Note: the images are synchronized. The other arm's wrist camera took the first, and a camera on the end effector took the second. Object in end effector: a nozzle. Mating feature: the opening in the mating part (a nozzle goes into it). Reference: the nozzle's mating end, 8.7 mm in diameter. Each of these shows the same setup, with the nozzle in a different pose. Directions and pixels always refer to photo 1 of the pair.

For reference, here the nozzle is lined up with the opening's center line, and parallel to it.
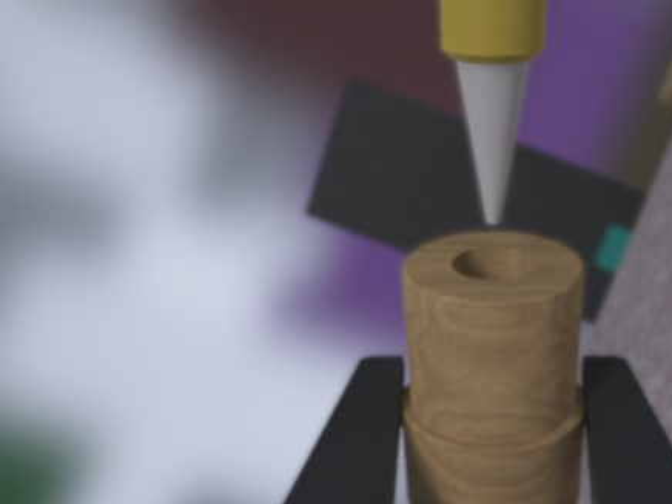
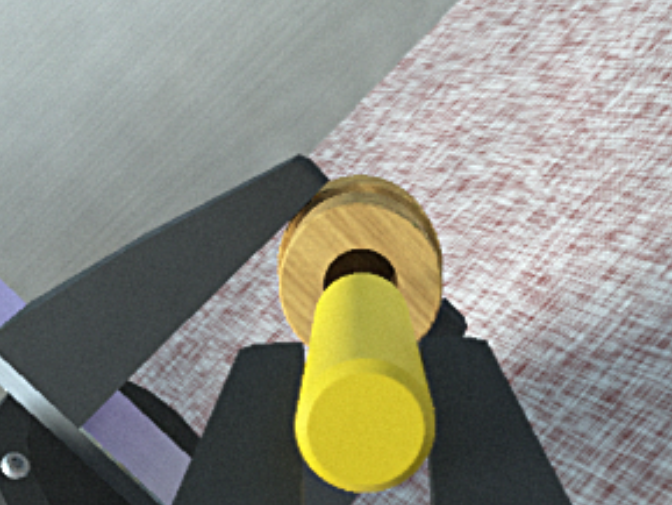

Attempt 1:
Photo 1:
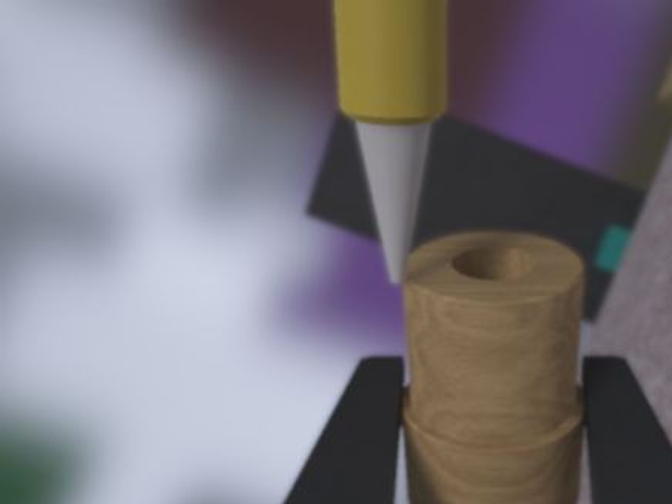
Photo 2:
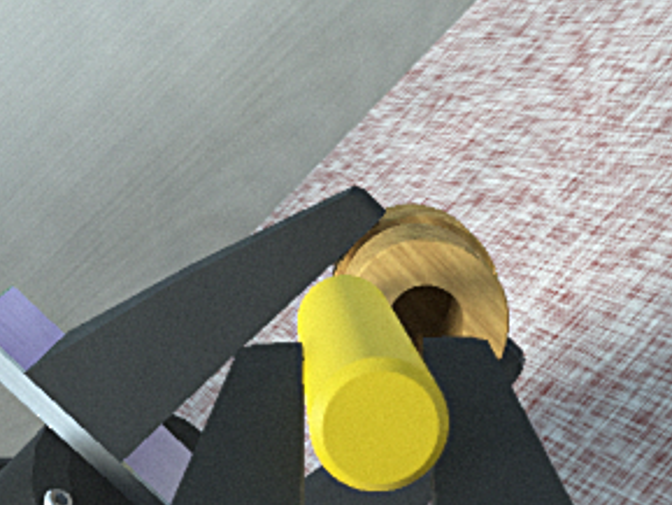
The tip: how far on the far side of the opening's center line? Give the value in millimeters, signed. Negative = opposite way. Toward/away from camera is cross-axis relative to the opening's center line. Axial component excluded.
-5.4

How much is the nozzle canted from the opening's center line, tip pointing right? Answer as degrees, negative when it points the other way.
-2

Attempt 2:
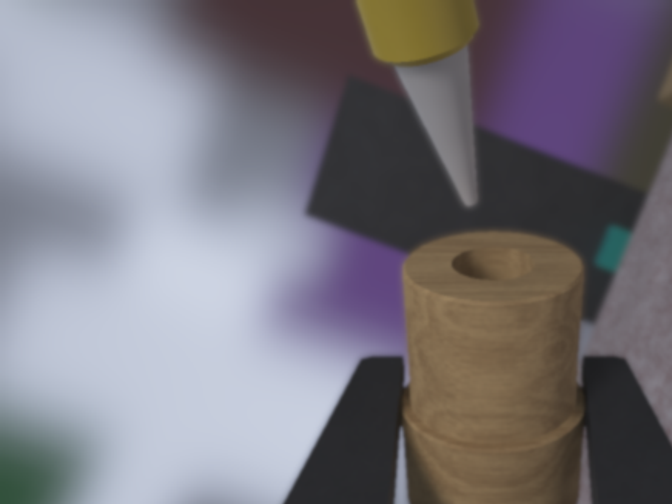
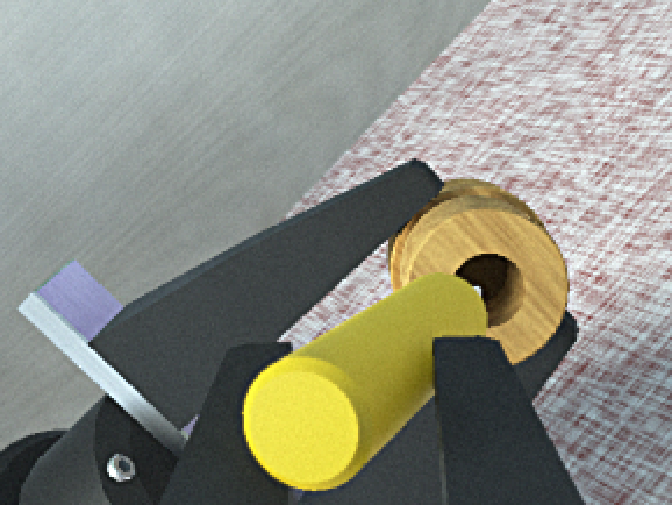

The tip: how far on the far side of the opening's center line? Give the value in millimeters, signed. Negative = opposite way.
-1.0

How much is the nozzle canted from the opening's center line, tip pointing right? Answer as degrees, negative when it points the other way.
13

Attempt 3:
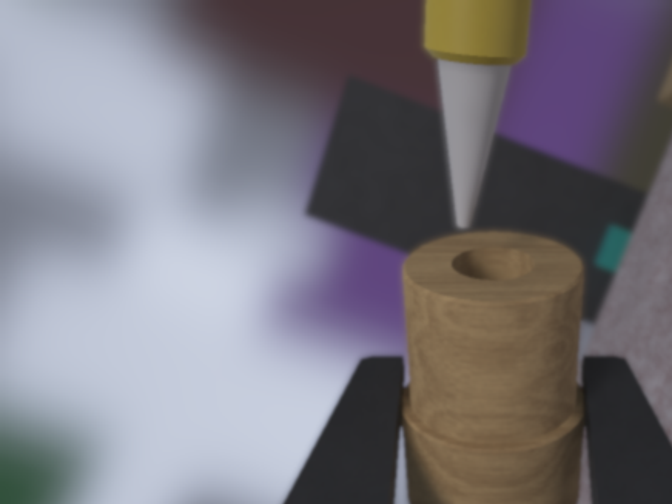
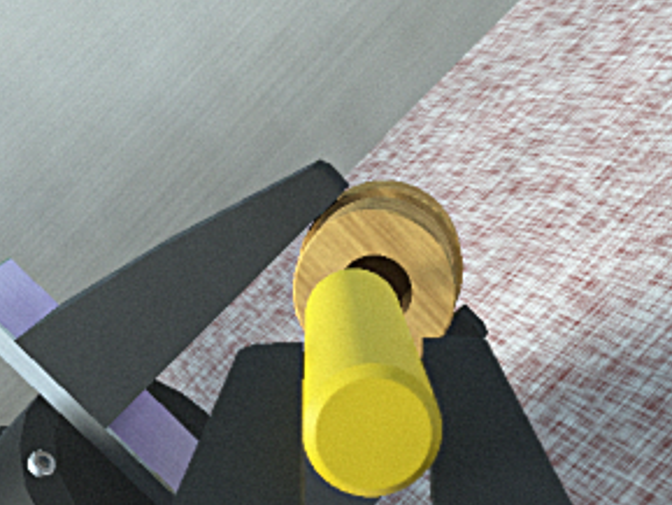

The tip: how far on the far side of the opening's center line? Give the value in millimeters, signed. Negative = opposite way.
-1.1

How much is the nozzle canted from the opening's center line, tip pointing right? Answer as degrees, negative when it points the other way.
-5

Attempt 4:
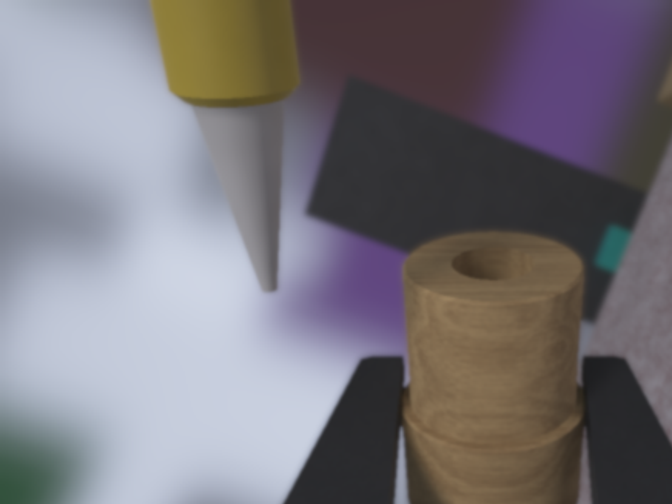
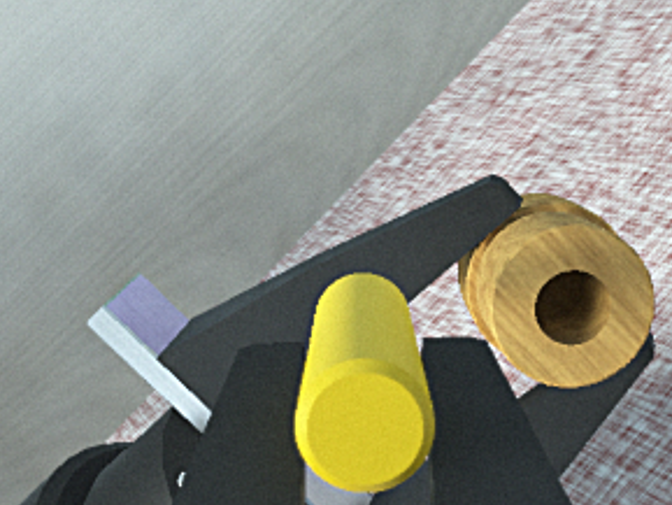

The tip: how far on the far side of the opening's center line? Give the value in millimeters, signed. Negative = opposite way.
-16.2

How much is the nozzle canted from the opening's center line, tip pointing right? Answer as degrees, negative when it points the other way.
0

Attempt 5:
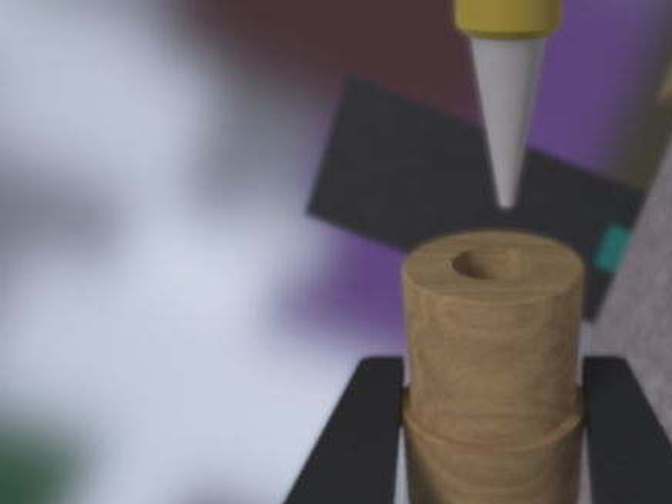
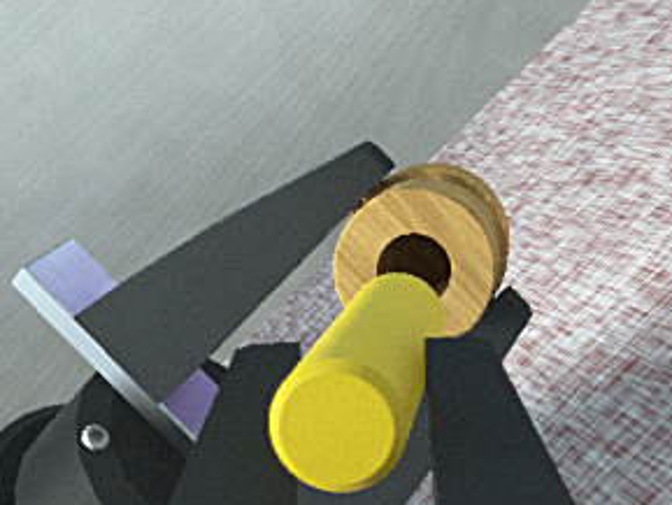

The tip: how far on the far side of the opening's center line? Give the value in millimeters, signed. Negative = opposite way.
-0.8

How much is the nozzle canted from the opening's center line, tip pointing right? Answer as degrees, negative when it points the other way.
0
